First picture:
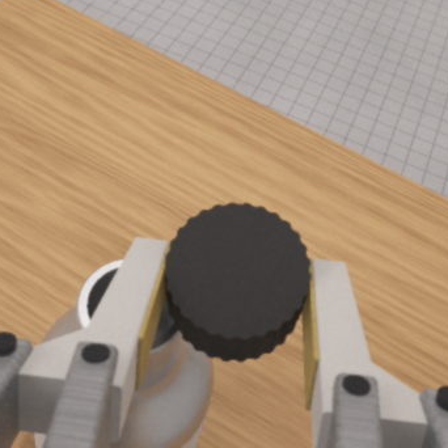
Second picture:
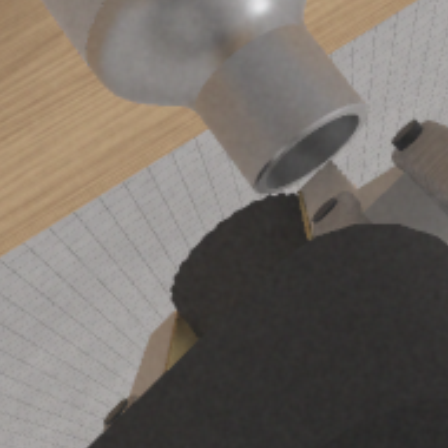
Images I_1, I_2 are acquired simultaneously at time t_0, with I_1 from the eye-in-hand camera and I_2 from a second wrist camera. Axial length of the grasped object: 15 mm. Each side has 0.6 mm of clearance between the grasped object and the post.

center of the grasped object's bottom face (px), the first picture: [235, 294]
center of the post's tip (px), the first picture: [133, 303]
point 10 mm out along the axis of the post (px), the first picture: [135, 279]
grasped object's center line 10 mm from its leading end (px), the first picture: [237, 275]
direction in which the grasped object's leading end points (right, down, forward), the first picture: [-0.06, 0.56, 0.83]
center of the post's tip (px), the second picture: [313, 152]
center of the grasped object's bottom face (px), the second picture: [241, 254]
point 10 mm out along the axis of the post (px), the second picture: [347, 197]
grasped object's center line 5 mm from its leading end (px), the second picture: [257, 274]
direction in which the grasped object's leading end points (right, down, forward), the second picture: [-0.58, -0.70, 0.42]
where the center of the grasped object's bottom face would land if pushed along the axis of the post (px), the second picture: [224, 231]
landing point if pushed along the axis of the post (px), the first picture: [231, 306]
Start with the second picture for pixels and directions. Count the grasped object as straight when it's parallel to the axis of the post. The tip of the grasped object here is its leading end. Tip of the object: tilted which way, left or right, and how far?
4° to the left
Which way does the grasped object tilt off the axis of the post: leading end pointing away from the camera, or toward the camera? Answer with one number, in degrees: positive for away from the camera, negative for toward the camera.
11
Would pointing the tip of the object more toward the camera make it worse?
No
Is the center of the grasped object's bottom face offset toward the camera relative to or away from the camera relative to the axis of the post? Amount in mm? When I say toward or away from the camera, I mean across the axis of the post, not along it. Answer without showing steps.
away, 7.1 mm
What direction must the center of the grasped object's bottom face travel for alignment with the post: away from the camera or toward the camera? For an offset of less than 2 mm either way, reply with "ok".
toward
